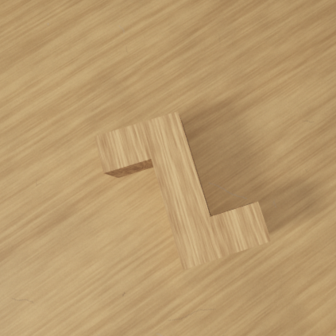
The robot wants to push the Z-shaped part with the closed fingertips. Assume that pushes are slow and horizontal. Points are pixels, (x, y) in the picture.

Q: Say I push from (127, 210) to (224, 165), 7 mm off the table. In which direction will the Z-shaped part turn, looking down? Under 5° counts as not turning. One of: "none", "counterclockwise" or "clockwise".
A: clockwise
